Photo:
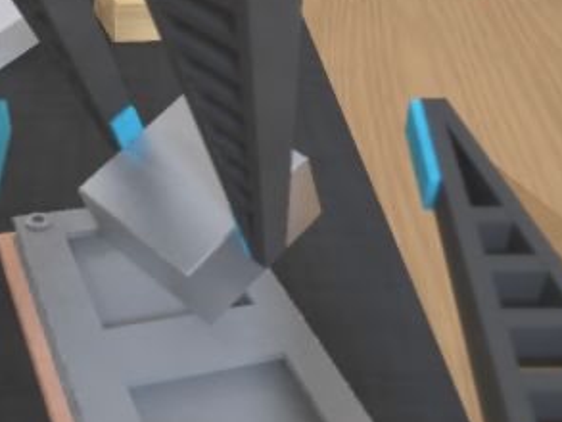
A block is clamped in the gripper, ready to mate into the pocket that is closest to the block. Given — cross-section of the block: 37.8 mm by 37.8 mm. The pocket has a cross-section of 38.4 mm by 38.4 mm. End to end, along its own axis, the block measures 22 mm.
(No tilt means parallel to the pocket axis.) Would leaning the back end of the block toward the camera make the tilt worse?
Yes
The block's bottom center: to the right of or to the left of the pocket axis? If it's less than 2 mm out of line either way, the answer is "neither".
right
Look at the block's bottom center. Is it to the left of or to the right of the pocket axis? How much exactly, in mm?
12.6 mm right
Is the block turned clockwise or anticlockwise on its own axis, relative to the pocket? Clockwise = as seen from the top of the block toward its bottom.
anticlockwise
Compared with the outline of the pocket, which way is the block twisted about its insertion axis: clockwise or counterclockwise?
It's twisted counterclockwise.
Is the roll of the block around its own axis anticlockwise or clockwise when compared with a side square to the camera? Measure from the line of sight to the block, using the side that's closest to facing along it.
anticlockwise
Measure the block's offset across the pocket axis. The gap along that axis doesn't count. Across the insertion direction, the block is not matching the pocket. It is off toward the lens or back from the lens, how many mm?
Toward the lens, 4.2 mm.
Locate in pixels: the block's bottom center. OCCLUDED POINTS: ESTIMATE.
(211, 227)
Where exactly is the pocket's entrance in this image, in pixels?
(156, 267)
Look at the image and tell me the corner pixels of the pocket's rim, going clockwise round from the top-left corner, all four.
(63, 233), (200, 215), (254, 304), (103, 329)
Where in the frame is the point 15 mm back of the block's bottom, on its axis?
(197, 191)
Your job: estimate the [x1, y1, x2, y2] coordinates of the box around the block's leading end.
[108, 144, 318, 324]
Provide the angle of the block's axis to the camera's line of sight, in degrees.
36
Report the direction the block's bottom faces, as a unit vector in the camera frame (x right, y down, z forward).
[0.23, 0.64, 0.73]
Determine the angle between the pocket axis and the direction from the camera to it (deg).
52
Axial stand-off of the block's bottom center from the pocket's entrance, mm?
17.0 mm
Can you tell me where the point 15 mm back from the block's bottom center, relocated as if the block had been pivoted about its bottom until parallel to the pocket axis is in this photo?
(218, 175)
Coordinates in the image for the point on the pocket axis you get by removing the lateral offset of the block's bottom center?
(161, 211)
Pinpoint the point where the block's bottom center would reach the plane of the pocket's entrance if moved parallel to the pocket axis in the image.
(204, 283)
